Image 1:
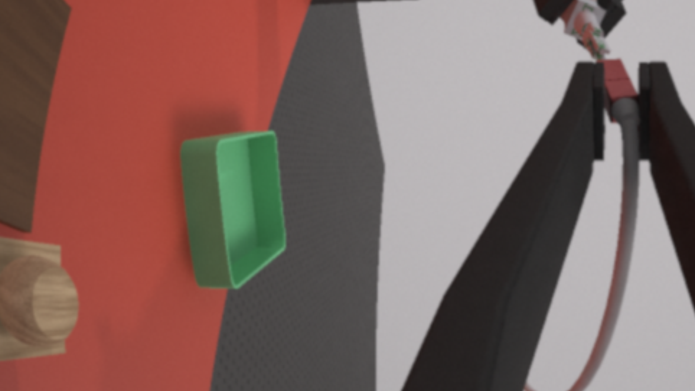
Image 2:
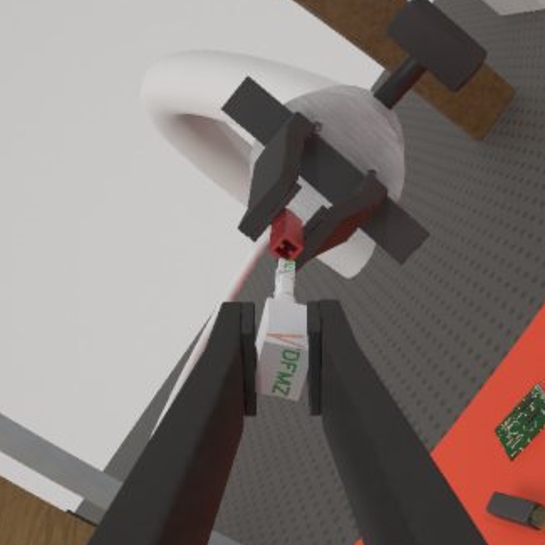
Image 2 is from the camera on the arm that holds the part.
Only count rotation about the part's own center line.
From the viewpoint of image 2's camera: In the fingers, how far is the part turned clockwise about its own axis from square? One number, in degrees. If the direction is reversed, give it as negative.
+14
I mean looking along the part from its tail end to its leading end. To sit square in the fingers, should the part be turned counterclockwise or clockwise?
counterclockwise
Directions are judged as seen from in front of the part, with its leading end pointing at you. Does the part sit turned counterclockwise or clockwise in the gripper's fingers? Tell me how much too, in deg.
counterclockwise, 14 degrees
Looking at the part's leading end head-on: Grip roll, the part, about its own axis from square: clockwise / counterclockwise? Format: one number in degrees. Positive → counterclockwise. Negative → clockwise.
+14
